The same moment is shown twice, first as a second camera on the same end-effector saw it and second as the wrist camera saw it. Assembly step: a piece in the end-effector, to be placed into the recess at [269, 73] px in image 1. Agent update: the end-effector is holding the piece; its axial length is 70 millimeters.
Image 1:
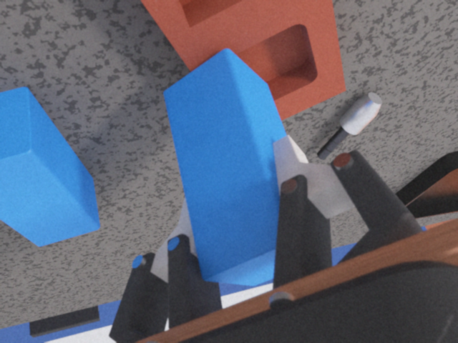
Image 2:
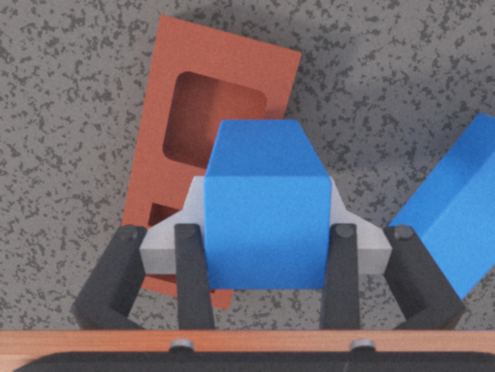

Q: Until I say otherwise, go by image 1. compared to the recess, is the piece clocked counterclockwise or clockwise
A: counterclockwise
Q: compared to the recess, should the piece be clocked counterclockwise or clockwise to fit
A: clockwise
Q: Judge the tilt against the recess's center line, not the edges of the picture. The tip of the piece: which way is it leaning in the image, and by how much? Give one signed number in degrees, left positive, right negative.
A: -3.3°
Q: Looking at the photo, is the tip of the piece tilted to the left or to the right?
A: To the right.
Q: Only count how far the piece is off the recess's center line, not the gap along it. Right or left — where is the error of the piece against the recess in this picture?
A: Left
